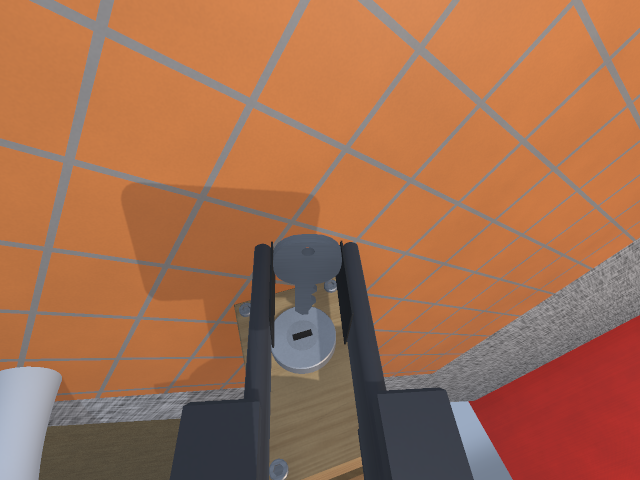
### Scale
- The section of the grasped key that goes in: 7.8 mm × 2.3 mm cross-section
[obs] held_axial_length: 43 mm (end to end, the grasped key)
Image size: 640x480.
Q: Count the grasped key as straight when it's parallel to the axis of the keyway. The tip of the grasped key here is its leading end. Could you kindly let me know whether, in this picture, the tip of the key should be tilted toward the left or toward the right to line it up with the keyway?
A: The tip should be tilted toward the right.

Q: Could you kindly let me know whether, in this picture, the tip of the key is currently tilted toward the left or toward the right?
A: The tip is tilted toward the left.

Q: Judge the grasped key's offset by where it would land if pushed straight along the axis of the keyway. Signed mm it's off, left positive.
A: -2.1 mm

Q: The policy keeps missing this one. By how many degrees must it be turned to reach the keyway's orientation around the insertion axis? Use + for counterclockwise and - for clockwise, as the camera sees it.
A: 13.5°

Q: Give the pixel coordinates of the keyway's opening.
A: (302, 334)

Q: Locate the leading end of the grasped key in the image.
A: (305, 312)

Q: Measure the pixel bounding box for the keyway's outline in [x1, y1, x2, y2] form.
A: [291, 328, 312, 341]

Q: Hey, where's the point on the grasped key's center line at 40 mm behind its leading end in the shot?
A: (308, 244)

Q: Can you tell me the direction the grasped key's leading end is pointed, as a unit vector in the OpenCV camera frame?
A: [-0.06, 0.67, 0.74]

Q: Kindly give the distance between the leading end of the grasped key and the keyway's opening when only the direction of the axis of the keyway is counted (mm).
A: 19.1 mm

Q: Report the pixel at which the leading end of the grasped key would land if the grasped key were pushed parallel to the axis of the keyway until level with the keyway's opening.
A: (307, 333)

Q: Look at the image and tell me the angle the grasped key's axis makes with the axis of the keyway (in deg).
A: 4.4 degrees
